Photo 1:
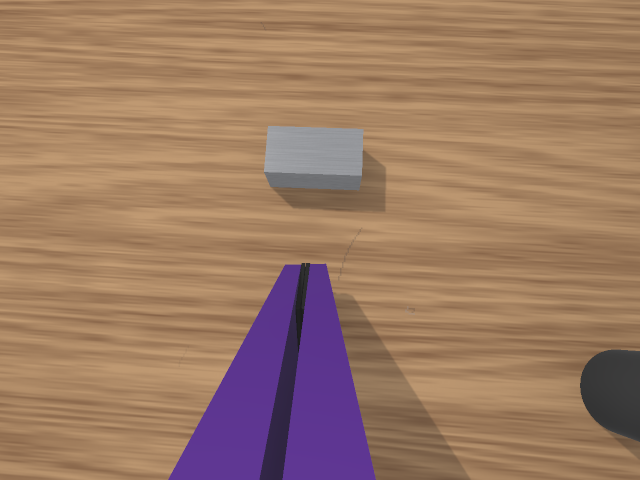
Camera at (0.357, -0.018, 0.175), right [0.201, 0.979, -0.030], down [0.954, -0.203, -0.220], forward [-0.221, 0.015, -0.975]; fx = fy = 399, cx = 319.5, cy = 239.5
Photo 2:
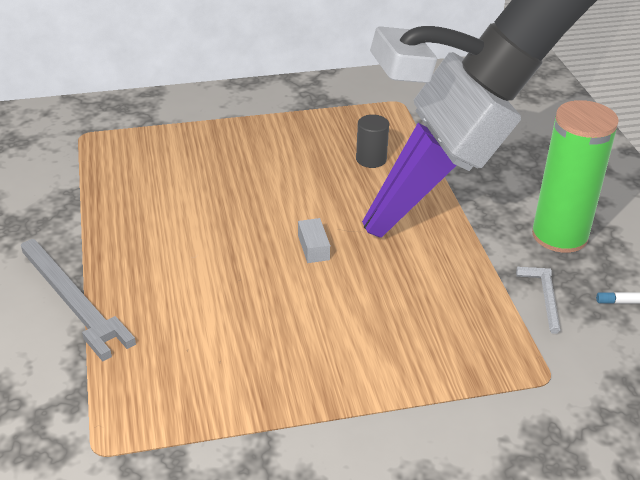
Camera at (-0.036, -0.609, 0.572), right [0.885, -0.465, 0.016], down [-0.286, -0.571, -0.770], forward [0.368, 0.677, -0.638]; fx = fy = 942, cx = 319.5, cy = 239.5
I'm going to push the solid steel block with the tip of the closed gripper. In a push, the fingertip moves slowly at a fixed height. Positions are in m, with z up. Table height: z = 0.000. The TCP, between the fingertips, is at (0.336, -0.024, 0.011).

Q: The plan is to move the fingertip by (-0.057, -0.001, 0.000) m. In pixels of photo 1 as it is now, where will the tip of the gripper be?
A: (279, 155)

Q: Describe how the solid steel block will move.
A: It slides, and turns clockwise by about 40° (seen from above).

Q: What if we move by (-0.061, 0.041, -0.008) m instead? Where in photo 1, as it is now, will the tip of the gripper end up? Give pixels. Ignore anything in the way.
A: (369, 137)

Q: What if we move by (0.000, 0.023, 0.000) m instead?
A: (361, 270)

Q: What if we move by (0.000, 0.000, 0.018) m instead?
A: (303, 275)

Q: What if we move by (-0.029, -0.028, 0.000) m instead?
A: (229, 229)

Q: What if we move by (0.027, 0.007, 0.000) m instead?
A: (336, 344)

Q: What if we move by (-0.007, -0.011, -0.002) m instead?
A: (278, 270)
